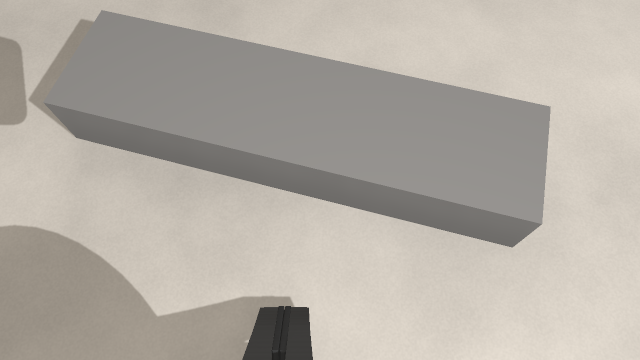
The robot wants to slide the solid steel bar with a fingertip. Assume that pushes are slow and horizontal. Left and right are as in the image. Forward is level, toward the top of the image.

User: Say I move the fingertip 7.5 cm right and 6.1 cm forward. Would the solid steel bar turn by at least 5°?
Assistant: Yes

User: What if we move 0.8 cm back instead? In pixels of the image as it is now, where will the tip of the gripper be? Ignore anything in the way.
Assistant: (284, 343)

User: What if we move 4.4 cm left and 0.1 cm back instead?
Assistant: (127, 318)

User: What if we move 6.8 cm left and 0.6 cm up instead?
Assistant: (34, 310)
